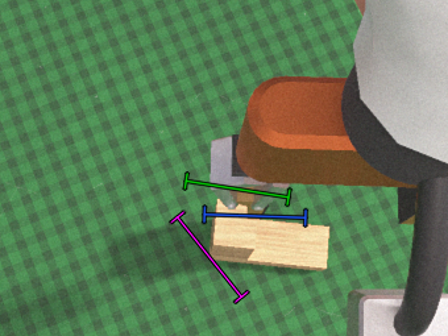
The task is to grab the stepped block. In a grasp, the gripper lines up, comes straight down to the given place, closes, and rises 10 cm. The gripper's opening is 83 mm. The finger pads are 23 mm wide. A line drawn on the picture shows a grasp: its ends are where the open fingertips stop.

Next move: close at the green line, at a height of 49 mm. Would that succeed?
No
